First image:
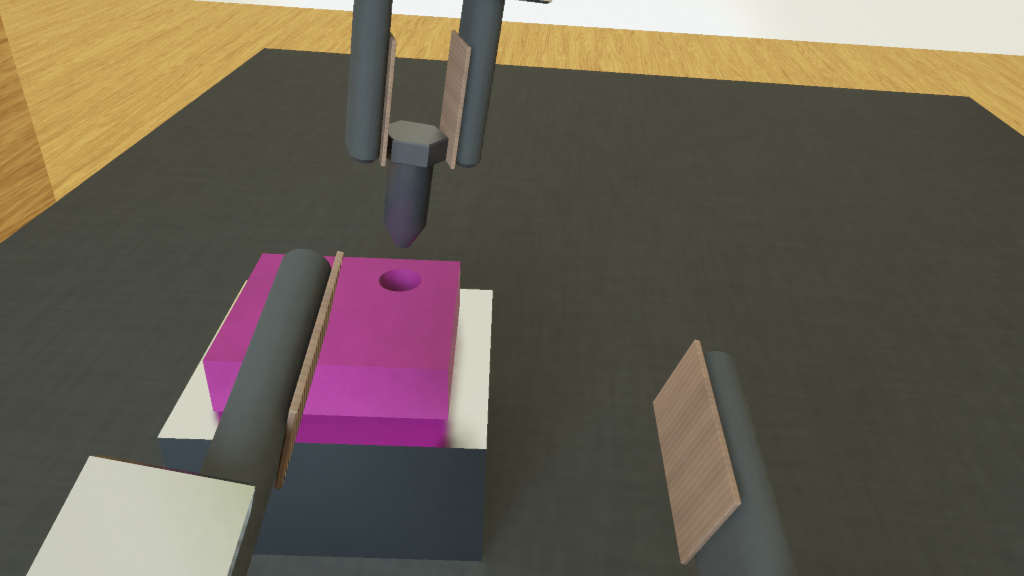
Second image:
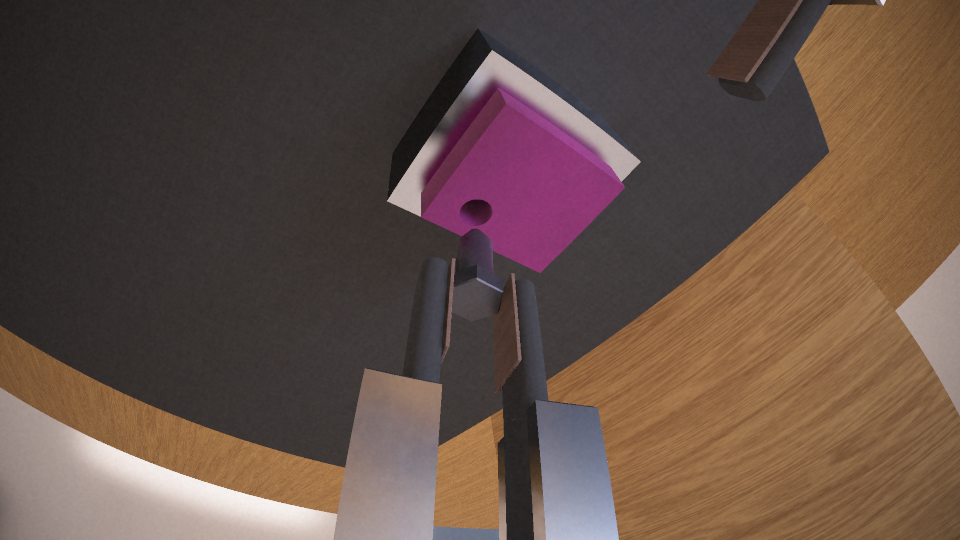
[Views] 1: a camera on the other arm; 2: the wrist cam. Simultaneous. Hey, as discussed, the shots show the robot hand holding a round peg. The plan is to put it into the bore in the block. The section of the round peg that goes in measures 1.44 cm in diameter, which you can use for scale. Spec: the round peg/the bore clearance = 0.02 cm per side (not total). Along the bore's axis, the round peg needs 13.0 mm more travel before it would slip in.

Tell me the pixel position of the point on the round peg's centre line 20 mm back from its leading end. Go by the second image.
(474, 264)
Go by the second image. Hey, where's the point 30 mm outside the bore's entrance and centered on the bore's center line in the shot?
(484, 258)
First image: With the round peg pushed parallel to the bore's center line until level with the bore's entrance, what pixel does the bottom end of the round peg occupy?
(403, 277)
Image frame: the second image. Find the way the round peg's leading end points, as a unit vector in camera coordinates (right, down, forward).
[0.01, -0.65, 0.76]
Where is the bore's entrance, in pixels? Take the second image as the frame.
(476, 212)
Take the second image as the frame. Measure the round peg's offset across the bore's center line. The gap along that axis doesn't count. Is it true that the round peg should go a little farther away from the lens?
No
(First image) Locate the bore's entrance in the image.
(400, 280)
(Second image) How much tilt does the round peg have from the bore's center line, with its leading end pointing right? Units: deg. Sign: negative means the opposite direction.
6
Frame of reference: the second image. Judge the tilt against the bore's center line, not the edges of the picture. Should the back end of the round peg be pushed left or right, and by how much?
Right, 6°
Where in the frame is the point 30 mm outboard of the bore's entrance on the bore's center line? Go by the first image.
(397, 200)
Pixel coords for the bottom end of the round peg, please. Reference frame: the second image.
(475, 233)
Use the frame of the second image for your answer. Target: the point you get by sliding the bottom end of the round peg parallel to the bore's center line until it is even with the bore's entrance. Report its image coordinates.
(471, 215)
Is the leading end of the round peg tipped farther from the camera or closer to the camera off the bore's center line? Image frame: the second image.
farther
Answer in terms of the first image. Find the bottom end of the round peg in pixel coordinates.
(402, 244)
